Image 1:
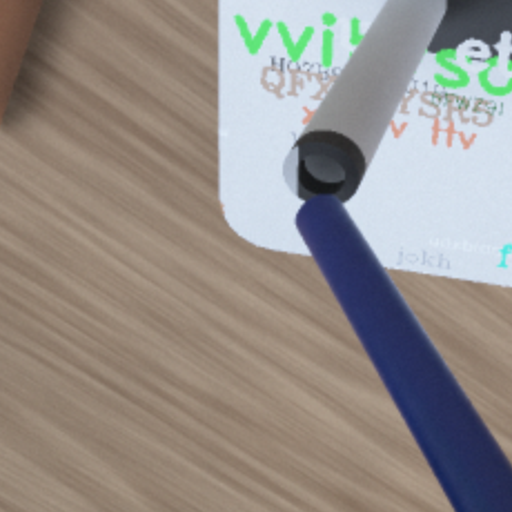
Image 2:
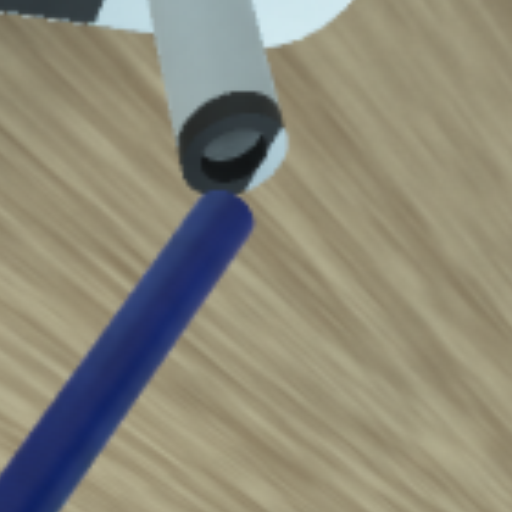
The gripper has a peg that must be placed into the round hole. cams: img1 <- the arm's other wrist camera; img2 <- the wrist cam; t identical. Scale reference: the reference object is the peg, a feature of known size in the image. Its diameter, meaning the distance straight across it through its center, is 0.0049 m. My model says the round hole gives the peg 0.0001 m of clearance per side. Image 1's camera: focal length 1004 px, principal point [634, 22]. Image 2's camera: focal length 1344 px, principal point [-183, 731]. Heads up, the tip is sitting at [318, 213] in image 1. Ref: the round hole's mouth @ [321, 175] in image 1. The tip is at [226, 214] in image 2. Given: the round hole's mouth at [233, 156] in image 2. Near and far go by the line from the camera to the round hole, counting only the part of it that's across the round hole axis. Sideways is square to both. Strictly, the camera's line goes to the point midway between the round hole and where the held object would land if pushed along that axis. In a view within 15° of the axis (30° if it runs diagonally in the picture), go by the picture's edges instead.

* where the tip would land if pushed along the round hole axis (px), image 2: [213, 154]

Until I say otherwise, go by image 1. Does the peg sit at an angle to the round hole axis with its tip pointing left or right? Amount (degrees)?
left, 29.7°

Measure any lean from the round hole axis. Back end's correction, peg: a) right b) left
b
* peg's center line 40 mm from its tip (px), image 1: [494, 506]
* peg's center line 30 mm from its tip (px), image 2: [37, 481]
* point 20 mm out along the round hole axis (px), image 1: [248, 302]

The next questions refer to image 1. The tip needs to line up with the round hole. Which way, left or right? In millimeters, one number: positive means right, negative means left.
-1.6
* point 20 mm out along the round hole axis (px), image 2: [278, 354]
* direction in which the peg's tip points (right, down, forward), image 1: [-0.54, -0.36, 0.76]
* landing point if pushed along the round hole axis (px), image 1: [337, 177]
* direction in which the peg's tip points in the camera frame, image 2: [0.54, -0.75, 0.37]

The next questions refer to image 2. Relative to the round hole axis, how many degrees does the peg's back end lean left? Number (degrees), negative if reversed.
30.8
